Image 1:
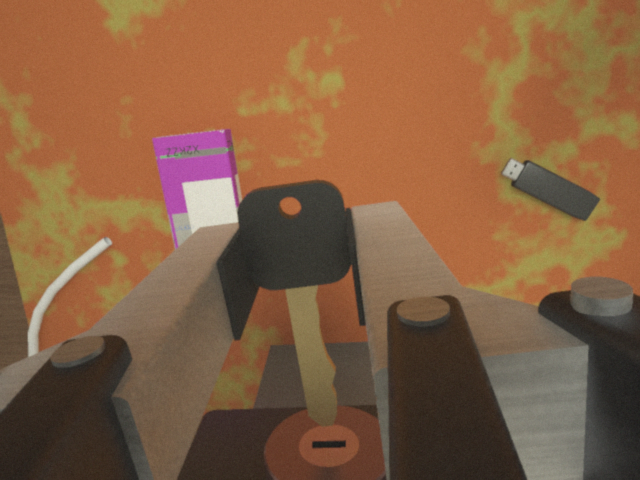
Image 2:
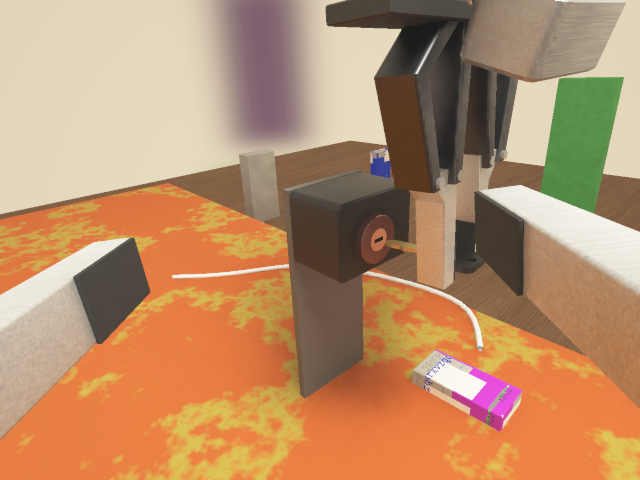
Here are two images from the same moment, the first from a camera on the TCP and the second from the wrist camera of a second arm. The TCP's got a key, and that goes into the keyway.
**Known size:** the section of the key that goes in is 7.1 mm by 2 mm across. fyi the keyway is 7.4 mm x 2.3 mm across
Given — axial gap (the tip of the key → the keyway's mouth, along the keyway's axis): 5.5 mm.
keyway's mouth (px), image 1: (328, 444)
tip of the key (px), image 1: (327, 423)
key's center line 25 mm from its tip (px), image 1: (309, 319)
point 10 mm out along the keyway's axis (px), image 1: (326, 404)
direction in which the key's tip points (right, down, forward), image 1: [0.14, 0.94, 0.31]
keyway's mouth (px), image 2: (378, 239)
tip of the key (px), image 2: (386, 242)
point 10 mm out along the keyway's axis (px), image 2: (392, 244)
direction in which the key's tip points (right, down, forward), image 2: [-0.72, -0.19, 0.66]
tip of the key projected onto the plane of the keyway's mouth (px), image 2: (378, 239)
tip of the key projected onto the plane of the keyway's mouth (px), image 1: (328, 444)
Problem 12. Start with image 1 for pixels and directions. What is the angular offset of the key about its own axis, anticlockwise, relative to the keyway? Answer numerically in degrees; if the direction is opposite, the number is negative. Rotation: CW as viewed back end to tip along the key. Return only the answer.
0
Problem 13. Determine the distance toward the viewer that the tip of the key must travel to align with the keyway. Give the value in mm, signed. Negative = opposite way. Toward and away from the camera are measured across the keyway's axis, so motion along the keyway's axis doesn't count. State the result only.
0.0
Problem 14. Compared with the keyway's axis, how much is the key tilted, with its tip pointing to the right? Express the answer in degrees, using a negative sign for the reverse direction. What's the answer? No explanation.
5
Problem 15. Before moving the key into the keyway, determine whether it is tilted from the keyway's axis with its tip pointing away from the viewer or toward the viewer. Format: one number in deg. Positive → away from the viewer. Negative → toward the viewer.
2
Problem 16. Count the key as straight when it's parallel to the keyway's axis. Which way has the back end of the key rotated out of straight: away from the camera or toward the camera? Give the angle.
Toward the camera, 2°
